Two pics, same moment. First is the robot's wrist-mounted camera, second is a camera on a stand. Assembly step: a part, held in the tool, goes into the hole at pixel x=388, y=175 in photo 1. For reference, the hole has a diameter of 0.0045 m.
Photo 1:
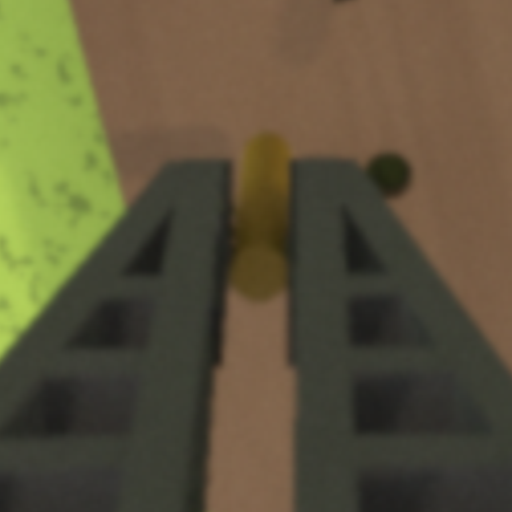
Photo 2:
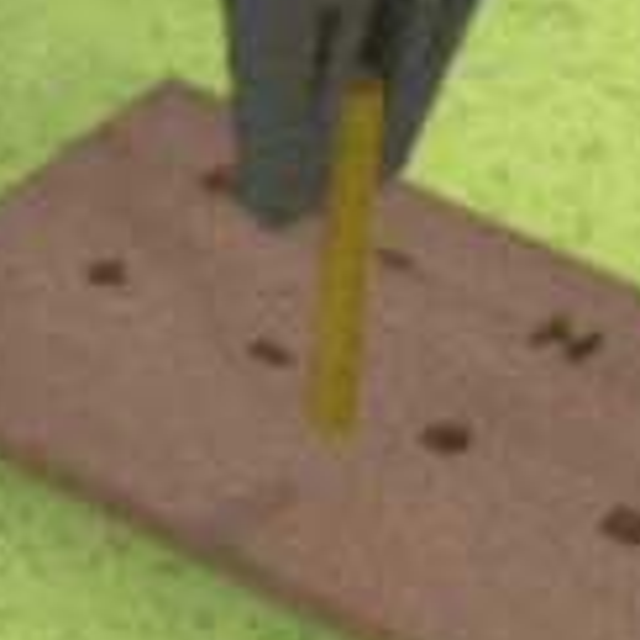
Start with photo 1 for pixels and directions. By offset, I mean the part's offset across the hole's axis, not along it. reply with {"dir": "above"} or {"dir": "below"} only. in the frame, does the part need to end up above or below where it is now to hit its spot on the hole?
{"dir": "below"}
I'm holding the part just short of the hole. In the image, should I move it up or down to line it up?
down
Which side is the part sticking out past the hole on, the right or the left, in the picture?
left
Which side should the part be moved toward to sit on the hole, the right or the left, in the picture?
right
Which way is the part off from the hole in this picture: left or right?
left
